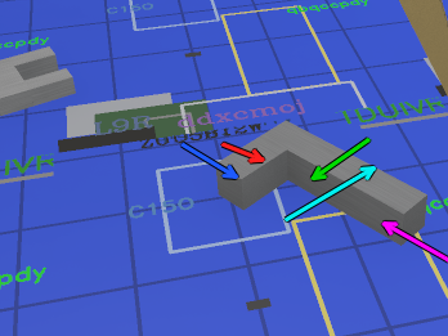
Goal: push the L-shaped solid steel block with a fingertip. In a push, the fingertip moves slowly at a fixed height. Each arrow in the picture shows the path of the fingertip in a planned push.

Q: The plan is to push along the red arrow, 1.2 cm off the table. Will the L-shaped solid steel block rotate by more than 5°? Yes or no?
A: No
